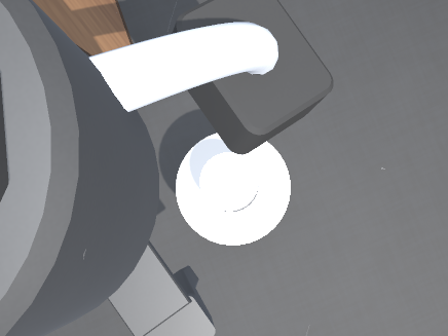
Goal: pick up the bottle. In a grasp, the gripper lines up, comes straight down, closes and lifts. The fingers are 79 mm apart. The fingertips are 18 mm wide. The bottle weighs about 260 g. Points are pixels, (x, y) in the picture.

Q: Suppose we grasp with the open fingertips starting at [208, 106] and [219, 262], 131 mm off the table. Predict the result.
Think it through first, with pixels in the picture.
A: Way in: clear.
The fingers overlap it by 19 mm from their tips.
Width at the pads: 27 mm
Once gripped, the pads press on it about 5° from head-on.
Weight: about 260 g
Center of mass: [236, 192], 8 mm horizontally from the middle of where it's gripped
The pads can hold that.
Answer: It's held firmly, and lifts cleanly.
